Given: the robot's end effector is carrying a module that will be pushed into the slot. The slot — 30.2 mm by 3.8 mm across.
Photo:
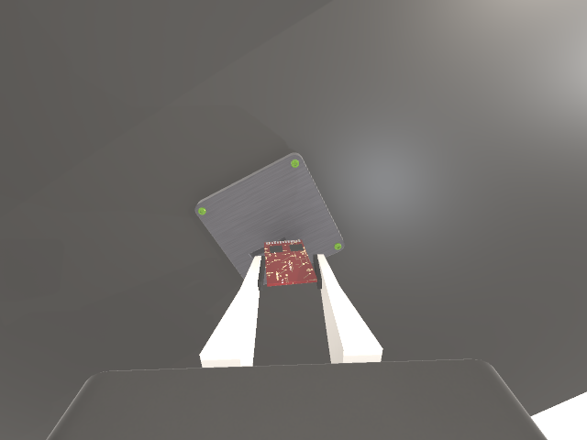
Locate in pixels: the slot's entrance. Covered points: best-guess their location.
[268, 247]
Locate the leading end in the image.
[282, 241]
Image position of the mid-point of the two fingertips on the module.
[289, 258]
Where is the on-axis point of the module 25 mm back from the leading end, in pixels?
[286, 256]
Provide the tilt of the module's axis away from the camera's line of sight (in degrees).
24
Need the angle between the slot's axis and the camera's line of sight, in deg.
31
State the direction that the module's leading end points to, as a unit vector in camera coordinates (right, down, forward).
[-0.13, -0.32, 0.94]
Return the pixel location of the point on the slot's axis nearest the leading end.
[267, 248]
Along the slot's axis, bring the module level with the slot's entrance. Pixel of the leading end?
[282, 240]
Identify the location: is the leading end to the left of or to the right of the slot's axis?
Right
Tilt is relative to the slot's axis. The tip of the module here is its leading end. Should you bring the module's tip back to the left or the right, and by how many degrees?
The right, 5°
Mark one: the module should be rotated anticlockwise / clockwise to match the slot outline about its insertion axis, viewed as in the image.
anticlockwise
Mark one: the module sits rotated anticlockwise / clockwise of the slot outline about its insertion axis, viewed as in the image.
clockwise
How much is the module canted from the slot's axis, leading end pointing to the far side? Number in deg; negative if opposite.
7
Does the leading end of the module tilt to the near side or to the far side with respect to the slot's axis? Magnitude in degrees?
7° to the far side
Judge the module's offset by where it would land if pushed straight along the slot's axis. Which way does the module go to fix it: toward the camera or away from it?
Away from the camera, 6.7 mm.
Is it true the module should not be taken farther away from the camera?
No
